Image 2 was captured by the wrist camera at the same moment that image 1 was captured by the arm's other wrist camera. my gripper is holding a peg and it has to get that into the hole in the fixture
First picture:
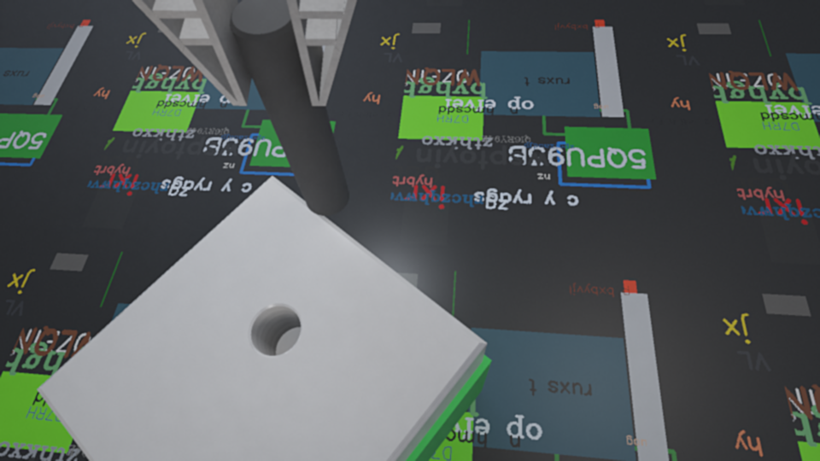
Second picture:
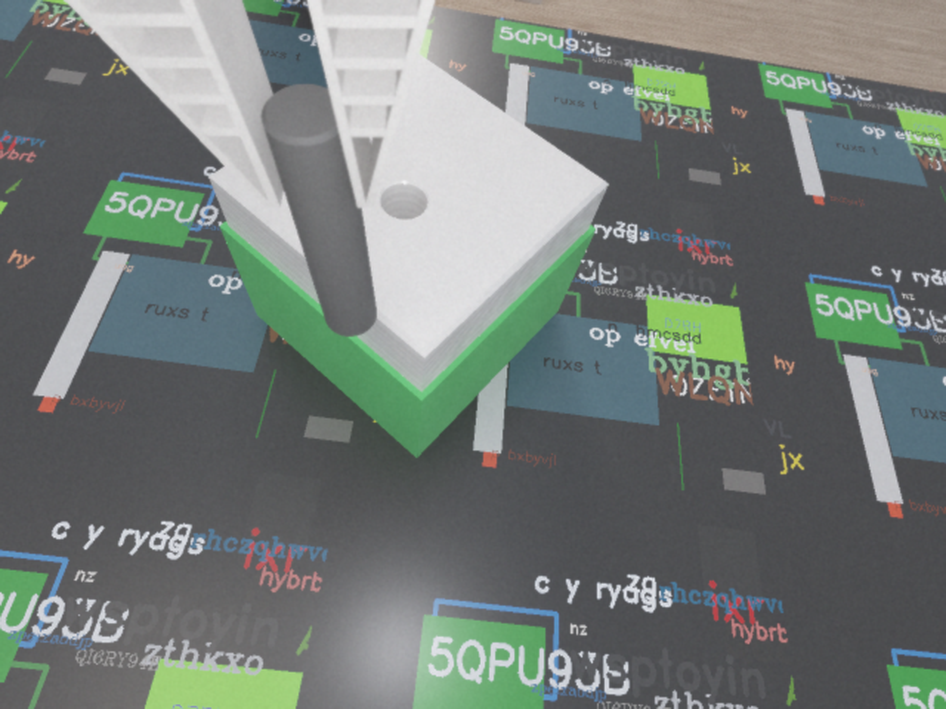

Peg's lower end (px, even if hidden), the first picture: (328, 198)
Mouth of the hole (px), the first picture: (275, 329)
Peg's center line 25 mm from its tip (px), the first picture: (311, 150)
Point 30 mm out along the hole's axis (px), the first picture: (233, 294)
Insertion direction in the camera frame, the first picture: [0.08, 0.45, 0.89]
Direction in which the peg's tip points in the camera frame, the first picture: [0.04, 0.48, 0.88]
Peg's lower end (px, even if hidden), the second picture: (351, 315)
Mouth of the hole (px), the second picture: (404, 199)
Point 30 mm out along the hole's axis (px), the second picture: (405, 122)
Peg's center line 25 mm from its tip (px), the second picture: (339, 263)
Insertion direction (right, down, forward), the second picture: [-0.11, 0.45, 0.88]
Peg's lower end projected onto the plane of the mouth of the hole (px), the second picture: (351, 316)
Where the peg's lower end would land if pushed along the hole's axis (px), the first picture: (328, 199)
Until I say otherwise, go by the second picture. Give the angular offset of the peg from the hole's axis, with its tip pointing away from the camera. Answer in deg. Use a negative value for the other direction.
1
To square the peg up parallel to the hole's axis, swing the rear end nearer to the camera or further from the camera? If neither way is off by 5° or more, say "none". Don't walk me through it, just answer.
none
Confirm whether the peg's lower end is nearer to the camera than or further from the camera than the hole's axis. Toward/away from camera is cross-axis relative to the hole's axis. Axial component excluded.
Nearer
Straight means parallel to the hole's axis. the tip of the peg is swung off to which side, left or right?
right
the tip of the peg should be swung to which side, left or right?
left
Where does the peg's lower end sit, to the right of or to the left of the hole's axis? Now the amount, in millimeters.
17.0 mm left
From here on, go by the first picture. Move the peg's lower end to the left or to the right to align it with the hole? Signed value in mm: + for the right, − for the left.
-12.2
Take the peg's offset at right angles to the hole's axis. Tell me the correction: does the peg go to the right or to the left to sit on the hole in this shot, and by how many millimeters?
To the left, 12.2 millimeters
